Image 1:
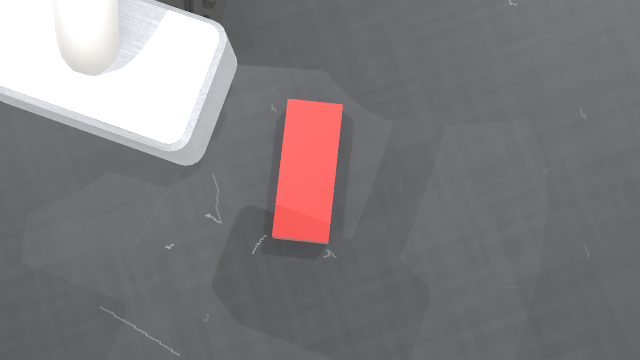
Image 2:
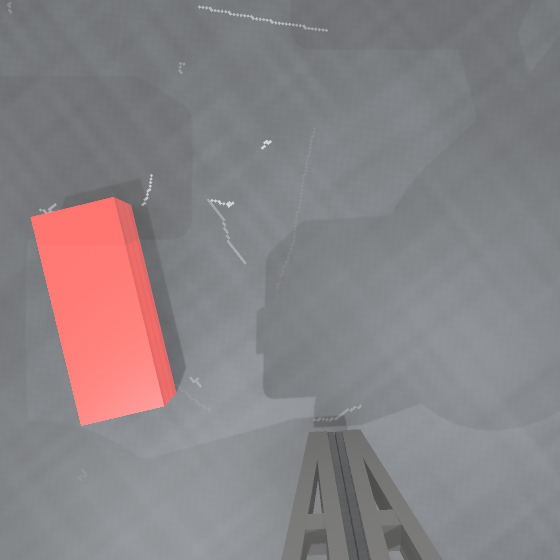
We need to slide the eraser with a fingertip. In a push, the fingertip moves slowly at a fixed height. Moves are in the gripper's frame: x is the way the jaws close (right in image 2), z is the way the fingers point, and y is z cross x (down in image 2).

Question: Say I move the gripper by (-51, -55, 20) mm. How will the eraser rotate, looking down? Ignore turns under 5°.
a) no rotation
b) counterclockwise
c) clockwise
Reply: b

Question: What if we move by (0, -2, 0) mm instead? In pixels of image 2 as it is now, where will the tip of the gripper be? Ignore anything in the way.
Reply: (334, 433)
